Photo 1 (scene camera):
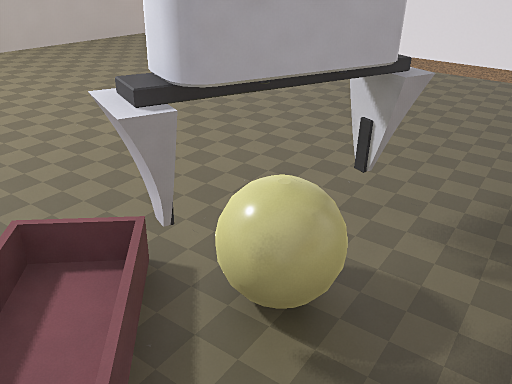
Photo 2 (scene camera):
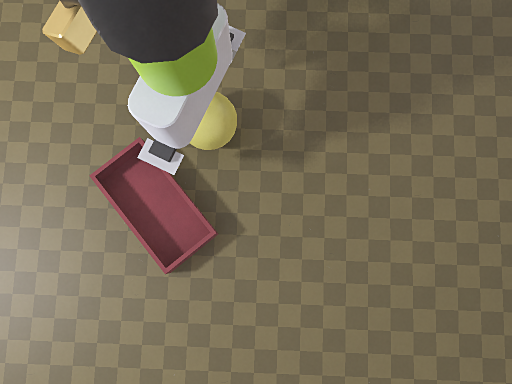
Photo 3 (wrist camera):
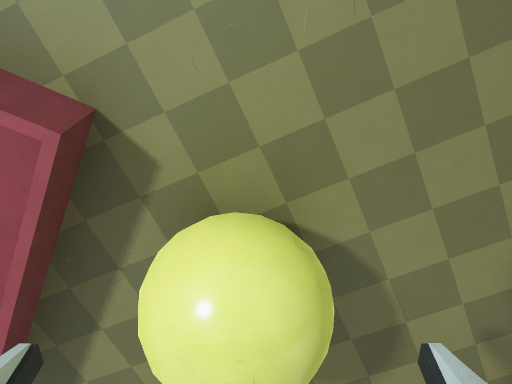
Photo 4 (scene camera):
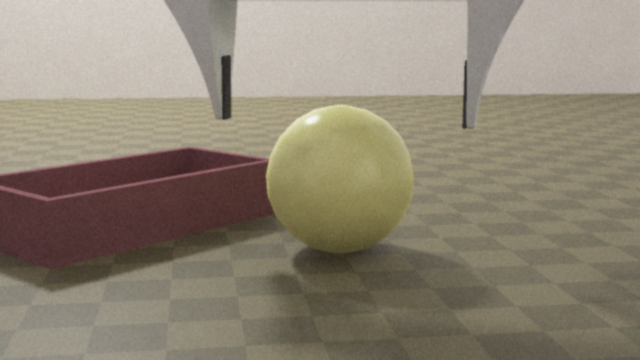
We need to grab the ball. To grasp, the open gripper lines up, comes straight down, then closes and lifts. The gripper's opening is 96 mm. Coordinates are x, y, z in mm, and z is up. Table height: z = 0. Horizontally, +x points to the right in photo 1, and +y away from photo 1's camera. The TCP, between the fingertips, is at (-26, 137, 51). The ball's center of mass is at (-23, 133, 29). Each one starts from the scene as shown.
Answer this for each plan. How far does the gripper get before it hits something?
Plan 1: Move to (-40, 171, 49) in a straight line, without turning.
All the way
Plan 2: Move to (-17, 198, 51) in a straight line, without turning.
All the way
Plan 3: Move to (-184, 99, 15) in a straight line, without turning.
About 28 mm
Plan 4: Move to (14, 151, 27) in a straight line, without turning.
About 25 mm
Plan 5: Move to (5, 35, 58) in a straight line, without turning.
All the way
